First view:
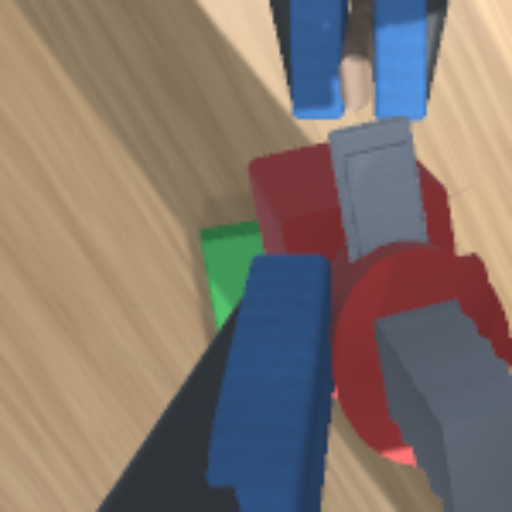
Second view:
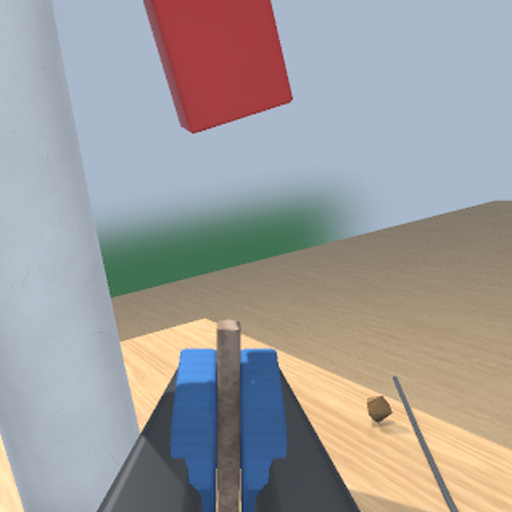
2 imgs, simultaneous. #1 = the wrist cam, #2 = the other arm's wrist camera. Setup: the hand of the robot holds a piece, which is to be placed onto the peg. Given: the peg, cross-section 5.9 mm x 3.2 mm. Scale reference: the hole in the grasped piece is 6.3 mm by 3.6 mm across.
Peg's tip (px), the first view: x=355, y=82
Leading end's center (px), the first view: x=335, y=226
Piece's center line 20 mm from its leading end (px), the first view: x=393, y=314
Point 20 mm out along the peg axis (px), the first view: x=345, y=159
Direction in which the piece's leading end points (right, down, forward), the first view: [-0.29, -0.38, 0.88]
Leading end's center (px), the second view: x=233, y=115
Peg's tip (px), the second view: x=228, y=325
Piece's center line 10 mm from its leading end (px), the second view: x=210, y=31
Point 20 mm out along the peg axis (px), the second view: x=228, y=173
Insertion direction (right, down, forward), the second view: [0.00, 0.94, 0.35]
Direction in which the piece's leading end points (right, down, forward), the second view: [0.28, 0.86, 0.43]
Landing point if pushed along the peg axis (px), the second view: x=232, y=319
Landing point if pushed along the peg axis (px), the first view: x=350, y=112

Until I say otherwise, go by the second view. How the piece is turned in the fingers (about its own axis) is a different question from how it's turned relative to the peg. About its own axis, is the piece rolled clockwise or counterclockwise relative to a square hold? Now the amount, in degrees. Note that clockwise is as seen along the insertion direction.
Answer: Counterclockwise, 9°

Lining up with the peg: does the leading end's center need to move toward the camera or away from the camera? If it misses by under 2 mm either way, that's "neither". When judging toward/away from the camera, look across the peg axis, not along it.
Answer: Toward

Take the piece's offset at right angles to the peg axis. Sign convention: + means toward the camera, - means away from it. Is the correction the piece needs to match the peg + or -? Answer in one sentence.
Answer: The correction is +.

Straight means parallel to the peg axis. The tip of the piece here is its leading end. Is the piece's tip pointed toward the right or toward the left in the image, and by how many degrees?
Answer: Toward the right, 16°

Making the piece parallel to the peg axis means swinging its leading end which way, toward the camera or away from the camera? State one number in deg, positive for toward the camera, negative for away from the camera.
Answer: 6

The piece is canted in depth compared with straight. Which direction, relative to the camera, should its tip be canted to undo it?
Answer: Toward the camera

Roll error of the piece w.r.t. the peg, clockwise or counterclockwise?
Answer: Counterclockwise

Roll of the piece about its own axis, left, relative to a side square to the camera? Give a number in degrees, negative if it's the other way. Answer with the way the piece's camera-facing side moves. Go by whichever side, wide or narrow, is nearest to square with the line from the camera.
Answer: -8

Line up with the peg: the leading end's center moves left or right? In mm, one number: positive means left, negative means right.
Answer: 1

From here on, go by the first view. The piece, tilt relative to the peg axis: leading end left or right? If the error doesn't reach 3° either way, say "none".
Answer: Left
